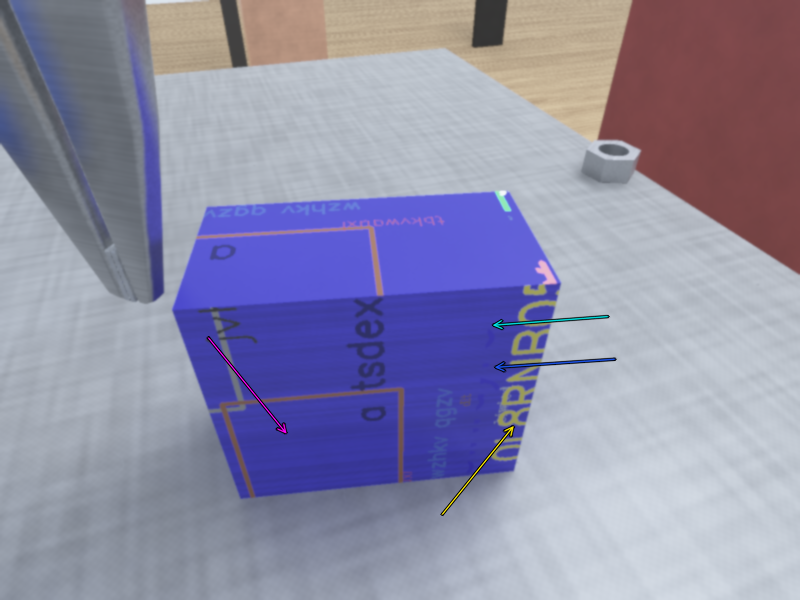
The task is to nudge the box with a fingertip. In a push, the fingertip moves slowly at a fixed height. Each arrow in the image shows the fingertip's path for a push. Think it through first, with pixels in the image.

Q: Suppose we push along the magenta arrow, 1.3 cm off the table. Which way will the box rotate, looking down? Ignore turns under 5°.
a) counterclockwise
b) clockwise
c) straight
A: Center of mass: (371, 348)
Path: (208, 337) to (285, 432)
Looking along the push, its line passes 3.1 cm right of the center of mass.
Pushing on the right turns it counterclockwise.
Answer: a
